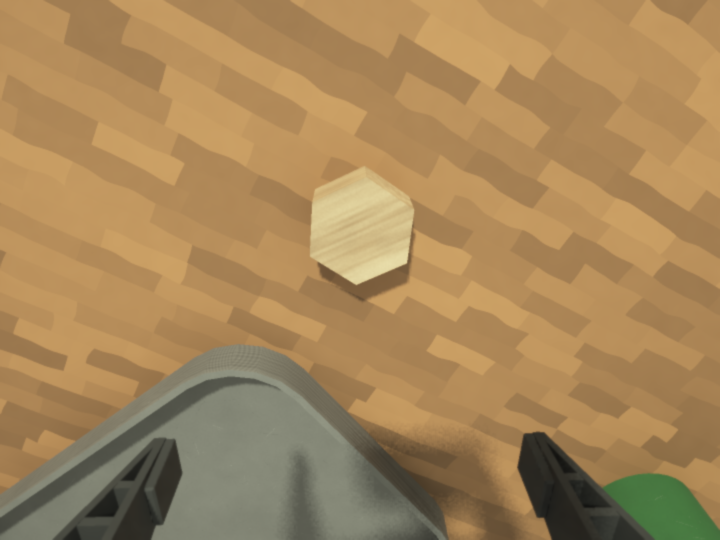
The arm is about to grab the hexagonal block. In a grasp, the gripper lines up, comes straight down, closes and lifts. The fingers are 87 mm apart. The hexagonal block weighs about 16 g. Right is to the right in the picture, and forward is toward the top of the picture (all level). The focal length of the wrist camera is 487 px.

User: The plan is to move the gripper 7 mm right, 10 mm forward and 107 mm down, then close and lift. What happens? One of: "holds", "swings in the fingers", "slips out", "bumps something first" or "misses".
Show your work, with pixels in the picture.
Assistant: Open fingertips: [266, 252] and [461, 250]
Their height above the table: 7 mm
Way in: clear.
The fingers overlap it by 12 mm from their tips.
Width at the pads: 41 mm
Once gripped, the pads press on it head-on.
Weight: about 16 g
Center of mass: [360, 225], 13 mm horizontally from the middle of where it's gripped
The pads can hold that.
Answer: holds

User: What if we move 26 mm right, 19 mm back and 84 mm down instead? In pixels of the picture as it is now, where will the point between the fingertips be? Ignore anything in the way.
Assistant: [411, 333]

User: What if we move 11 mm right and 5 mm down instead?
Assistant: [390, 437]
